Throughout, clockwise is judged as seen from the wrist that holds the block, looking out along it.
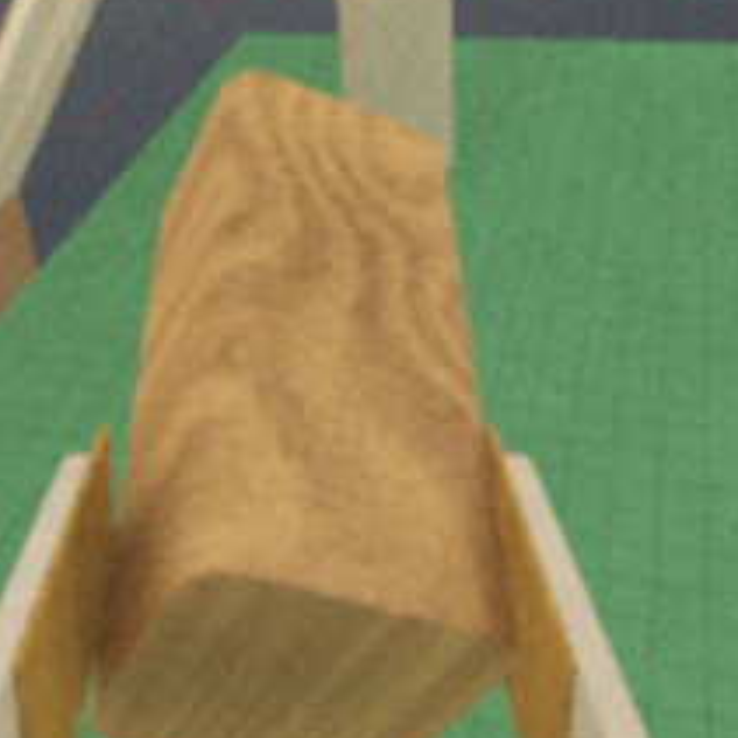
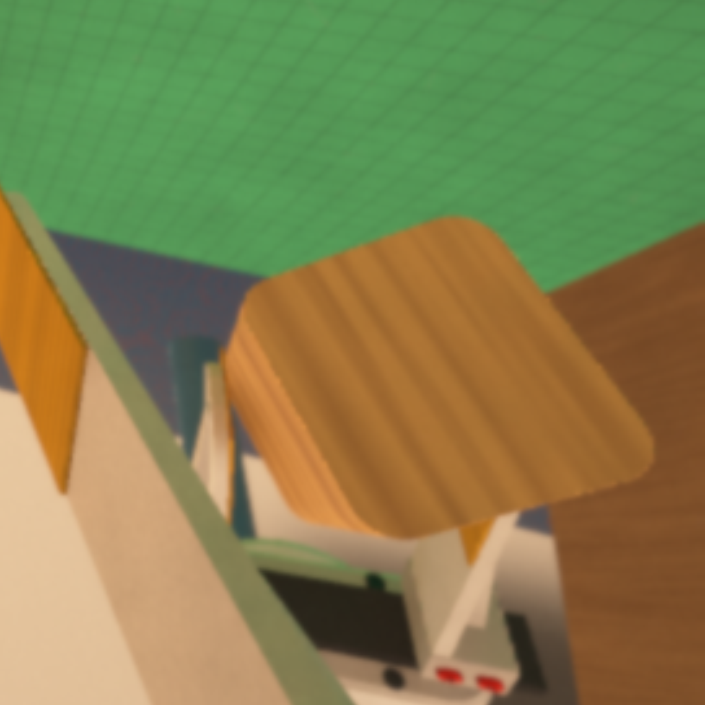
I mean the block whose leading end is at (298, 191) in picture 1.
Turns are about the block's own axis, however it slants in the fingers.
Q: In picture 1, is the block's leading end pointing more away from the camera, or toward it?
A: away
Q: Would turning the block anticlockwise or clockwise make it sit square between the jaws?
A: anticlockwise
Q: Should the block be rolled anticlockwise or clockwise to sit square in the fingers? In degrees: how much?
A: anticlockwise, 24°
